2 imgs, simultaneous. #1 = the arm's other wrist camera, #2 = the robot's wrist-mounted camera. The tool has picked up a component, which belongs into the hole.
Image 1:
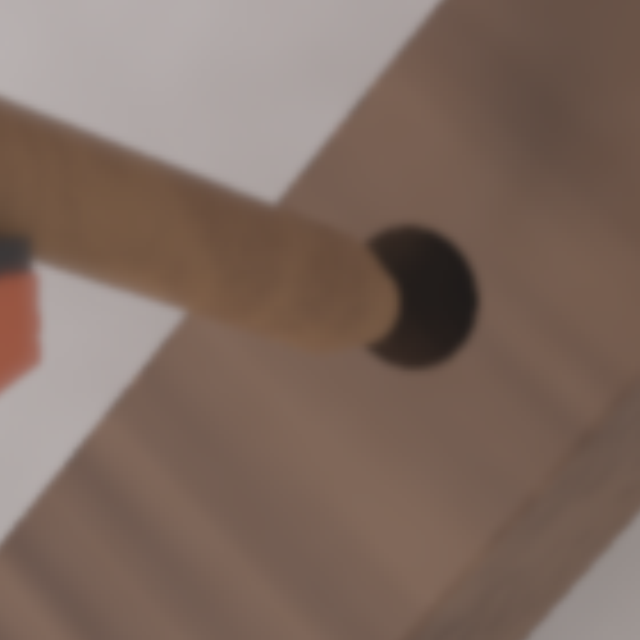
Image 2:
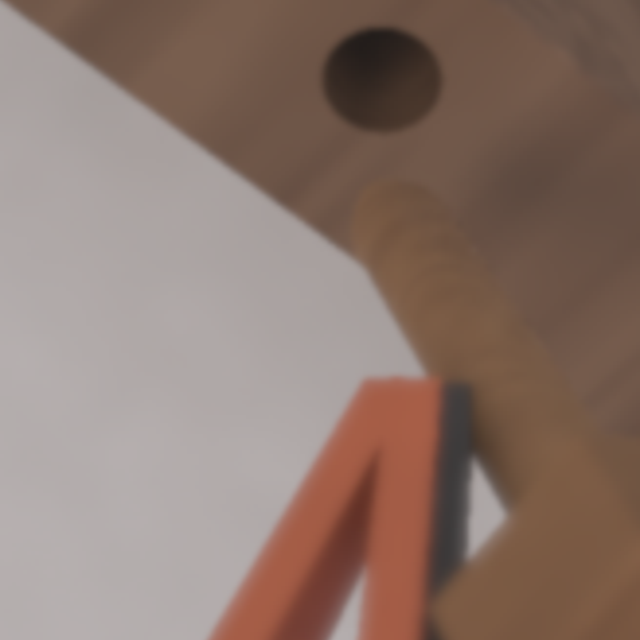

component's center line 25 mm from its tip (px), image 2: (485, 363)
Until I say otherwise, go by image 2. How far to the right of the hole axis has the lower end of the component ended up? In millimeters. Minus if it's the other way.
+0.3
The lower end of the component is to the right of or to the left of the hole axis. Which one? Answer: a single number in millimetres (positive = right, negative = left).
+0.3
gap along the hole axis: 13.2 mm
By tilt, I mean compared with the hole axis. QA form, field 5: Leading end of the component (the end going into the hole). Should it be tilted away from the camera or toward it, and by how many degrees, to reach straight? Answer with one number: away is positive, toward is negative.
-8.6°
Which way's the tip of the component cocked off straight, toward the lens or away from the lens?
Away
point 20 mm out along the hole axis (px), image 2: (381, 224)
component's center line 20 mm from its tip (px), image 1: (155, 229)
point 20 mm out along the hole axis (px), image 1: (265, 316)
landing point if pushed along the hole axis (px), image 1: (454, 293)
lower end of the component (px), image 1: (364, 305)
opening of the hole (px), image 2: (382, 80)
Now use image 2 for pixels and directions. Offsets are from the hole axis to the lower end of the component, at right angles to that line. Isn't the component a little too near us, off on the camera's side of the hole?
No
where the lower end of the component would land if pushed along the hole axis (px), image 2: (386, 114)
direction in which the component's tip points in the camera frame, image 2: [-0.31, -0.44, 0.84]
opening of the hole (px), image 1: (411, 297)
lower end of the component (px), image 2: (386, 207)
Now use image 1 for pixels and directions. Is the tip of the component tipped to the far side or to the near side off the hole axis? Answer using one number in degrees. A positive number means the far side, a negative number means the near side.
-6.1
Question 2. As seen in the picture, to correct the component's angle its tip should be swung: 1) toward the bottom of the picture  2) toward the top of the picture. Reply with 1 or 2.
2
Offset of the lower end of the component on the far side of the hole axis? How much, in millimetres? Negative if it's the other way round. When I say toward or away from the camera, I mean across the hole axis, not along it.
-2.8
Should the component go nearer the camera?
No
